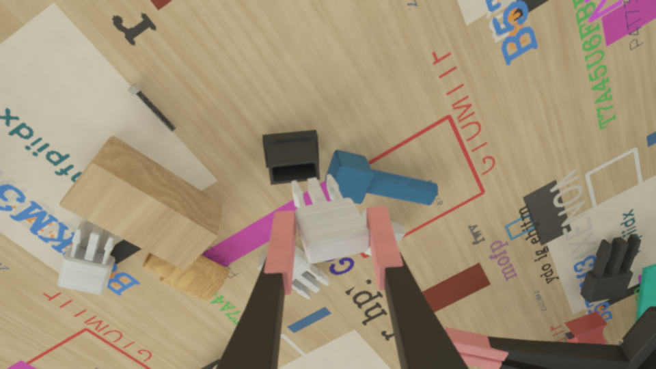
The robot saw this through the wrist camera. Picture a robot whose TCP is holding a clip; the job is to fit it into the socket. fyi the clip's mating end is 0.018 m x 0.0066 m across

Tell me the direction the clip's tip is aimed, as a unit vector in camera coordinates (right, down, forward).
[-0.27, -0.55, 0.79]
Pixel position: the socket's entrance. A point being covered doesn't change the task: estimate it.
(294, 172)
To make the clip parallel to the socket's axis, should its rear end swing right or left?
Left
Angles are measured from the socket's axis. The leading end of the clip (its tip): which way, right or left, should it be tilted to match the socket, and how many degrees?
Right, 7.4°
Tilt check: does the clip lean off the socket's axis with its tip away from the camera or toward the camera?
Toward
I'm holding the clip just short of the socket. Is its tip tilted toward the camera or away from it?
Toward the camera.
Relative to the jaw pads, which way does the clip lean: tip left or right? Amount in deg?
Left, 14.3°
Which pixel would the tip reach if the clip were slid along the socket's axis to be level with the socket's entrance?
(309, 174)
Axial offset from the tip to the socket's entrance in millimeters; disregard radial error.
8.3 mm
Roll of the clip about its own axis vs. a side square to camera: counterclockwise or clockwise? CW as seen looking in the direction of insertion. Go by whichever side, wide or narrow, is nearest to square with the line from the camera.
Clockwise
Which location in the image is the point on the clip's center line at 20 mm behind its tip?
(324, 214)
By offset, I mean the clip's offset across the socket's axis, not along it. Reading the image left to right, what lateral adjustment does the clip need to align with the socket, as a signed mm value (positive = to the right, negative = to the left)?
-6.2 mm
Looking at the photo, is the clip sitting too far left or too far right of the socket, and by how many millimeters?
Too far right, 6.2 mm
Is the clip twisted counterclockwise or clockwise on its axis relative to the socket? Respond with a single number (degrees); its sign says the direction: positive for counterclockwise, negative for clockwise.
0.0
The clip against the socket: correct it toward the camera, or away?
toward the camera
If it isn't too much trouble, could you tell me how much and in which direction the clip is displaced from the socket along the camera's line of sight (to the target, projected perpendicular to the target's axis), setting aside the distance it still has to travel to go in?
2.2 mm away from the camera
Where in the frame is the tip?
(311, 184)
